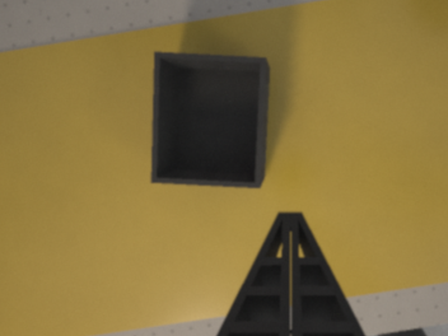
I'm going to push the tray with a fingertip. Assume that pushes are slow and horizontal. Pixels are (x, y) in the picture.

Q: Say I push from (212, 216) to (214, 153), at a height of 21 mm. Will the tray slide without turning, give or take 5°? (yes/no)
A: yes
